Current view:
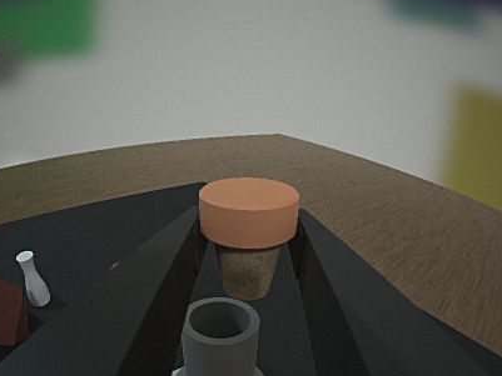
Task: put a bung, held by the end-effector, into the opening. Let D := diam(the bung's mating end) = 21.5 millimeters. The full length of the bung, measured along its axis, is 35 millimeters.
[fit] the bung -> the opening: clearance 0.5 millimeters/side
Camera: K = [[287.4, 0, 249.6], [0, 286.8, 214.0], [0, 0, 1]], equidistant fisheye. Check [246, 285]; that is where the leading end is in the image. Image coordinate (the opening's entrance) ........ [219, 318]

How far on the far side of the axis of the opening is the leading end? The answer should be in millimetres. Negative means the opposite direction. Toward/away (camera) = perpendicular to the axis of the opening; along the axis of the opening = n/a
3.0
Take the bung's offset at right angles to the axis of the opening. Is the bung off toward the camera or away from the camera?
away from the camera
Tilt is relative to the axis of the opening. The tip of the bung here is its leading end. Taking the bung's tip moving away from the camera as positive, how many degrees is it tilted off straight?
5°
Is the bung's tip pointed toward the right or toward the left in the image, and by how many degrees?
Toward the right, 2°
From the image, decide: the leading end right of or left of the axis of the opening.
right
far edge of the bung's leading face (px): [246, 273]
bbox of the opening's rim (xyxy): [189, 301, 250, 338]
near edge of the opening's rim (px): [218, 338]
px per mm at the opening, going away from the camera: 1.6
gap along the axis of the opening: 12.7 mm
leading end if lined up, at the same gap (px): [220, 289]
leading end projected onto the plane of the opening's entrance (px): [245, 314]
